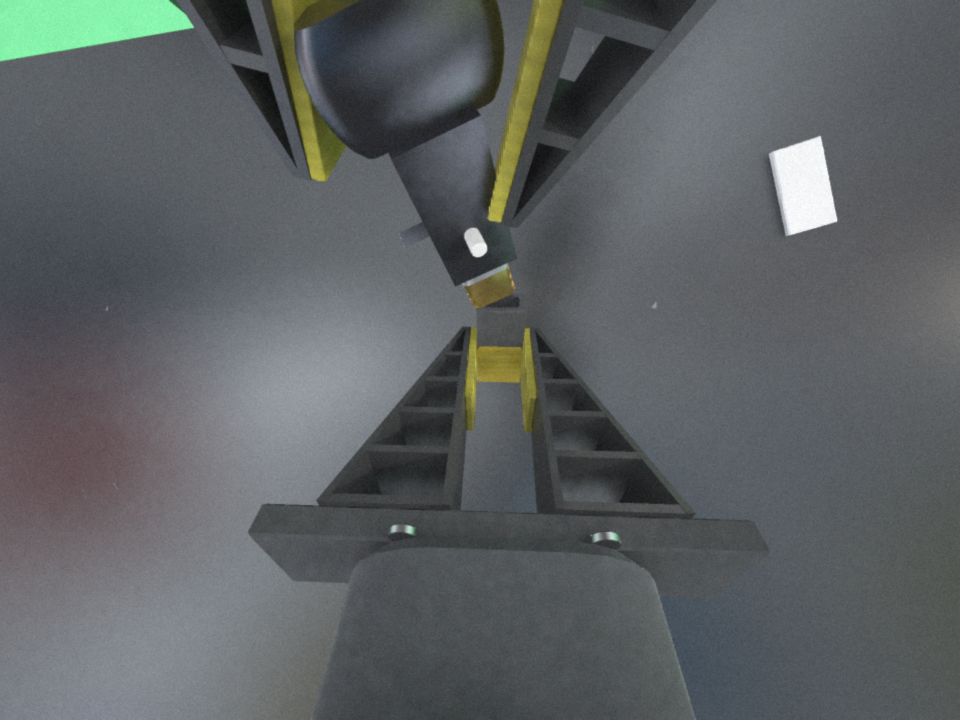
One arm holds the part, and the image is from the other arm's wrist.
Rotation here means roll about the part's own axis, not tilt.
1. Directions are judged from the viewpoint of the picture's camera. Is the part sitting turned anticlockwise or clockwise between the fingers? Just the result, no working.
anticlockwise
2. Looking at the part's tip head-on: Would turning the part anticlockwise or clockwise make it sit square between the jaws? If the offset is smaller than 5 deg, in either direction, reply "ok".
anticlockwise
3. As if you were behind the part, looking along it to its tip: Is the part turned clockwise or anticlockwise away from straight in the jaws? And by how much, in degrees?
26 deg anticlockwise
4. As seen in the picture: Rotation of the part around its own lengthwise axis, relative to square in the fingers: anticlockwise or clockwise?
anticlockwise
